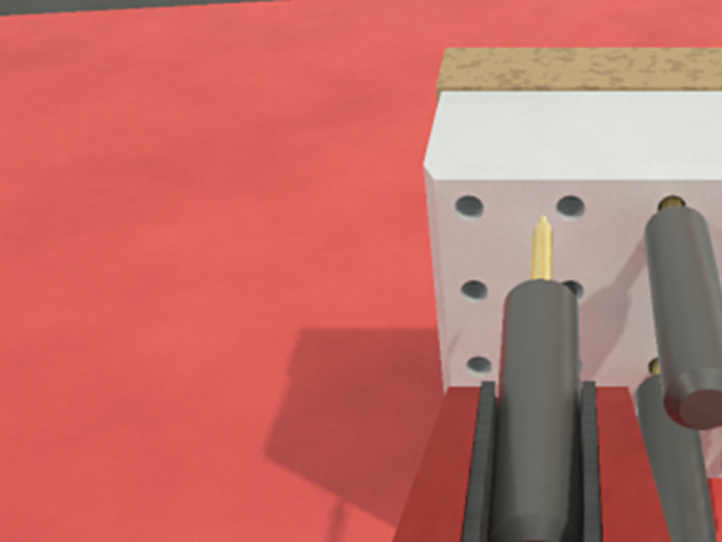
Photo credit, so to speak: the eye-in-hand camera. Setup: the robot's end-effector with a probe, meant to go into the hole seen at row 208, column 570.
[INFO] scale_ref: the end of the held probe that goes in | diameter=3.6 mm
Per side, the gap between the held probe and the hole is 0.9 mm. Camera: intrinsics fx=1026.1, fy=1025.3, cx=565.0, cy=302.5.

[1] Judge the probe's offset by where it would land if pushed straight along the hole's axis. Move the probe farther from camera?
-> Yes
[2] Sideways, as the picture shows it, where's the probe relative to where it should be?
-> Too far left
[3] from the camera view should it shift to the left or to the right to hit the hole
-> to the right
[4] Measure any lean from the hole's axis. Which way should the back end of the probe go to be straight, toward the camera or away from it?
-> Toward the camera, by 3°.
